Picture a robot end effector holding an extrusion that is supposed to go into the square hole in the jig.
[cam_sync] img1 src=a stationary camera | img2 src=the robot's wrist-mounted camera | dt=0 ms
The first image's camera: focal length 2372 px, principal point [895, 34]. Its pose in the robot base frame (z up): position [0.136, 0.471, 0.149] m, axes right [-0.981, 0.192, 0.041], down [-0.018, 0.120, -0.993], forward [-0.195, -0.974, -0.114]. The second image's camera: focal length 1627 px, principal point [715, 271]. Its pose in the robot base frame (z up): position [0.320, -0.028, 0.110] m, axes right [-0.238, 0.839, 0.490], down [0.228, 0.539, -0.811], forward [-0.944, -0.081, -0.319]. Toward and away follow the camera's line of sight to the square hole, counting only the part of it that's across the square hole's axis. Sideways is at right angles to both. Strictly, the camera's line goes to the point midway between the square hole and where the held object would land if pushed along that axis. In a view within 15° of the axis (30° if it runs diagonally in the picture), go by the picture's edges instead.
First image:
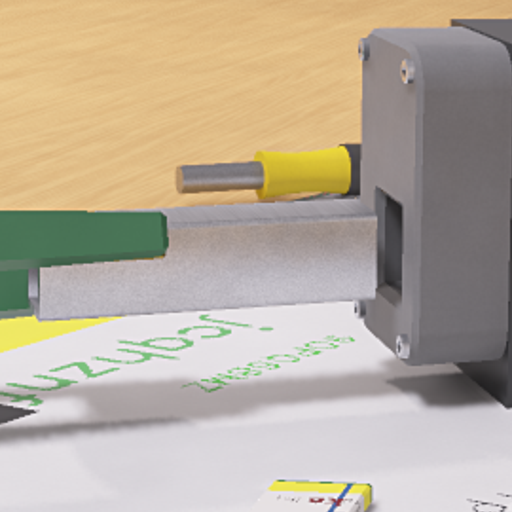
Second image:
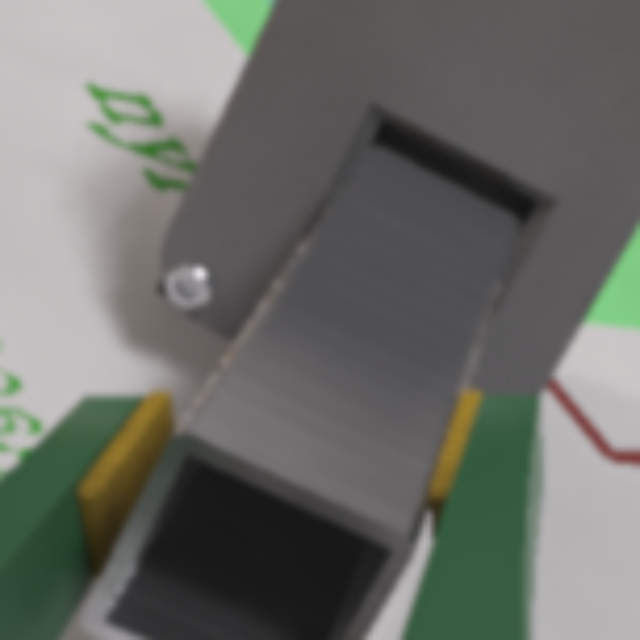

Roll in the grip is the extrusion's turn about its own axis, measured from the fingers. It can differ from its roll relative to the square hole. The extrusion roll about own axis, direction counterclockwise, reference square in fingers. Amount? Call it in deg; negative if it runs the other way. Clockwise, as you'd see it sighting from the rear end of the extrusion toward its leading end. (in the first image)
-29

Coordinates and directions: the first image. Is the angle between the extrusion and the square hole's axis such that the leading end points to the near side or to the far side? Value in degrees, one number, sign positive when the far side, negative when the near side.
0
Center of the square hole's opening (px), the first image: [388, 247]
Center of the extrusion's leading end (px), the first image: [365, 248]
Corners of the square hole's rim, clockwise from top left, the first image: [377, 194], [400, 211], [399, 301], [375, 282]
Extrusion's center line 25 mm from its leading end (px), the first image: [254, 254]
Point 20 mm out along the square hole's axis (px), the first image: [300, 252]
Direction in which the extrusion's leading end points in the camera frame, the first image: [0.89, -0.02, 0.45]
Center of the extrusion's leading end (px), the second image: [410, 251]
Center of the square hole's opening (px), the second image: [420, 237]
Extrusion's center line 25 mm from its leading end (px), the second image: [368, 337]
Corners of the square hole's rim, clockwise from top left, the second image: [379, 124], [536, 206], [460, 345], [306, 268]
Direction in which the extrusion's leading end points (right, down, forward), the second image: [0.00, -0.37, 0.93]
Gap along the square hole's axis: 5.2 mm
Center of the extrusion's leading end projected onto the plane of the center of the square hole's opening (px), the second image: [418, 236]
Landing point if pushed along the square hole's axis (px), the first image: [387, 247]
